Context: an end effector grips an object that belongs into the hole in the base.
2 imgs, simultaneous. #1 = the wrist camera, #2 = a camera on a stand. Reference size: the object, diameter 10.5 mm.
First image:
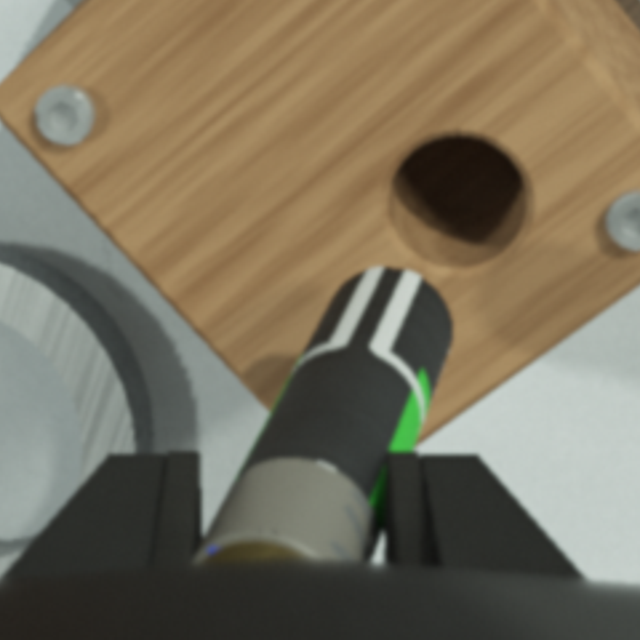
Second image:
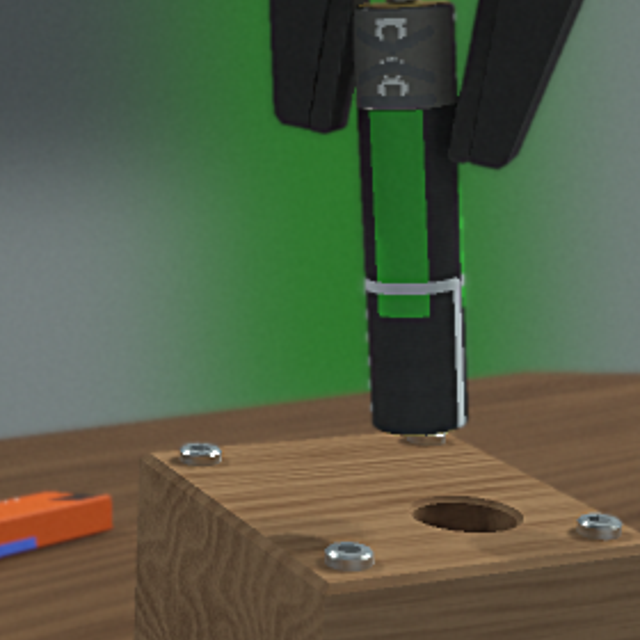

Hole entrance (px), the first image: (457, 205)
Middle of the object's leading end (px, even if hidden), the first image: (390, 325)
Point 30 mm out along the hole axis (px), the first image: (443, 339)
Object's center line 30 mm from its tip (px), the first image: (311, 500)
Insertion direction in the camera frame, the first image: [0.11, -0.42, 0.90]
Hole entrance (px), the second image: (465, 513)
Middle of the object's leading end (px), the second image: (420, 424)
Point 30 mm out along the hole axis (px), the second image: (488, 249)
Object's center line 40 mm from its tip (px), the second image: (404, 43)
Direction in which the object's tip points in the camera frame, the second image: [0.05, 0.95, 0.29]
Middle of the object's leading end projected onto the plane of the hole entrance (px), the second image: (412, 525)
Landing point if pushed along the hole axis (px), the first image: (398, 275)

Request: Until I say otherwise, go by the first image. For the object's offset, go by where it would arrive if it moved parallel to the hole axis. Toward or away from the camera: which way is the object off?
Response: Away from the camera

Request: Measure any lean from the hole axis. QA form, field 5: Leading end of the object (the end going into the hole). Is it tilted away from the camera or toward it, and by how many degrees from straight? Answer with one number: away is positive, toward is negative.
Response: -2.1°

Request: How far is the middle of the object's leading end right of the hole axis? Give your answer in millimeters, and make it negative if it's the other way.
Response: -4

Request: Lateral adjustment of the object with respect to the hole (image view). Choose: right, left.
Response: Right

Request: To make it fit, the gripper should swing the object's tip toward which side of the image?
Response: Left
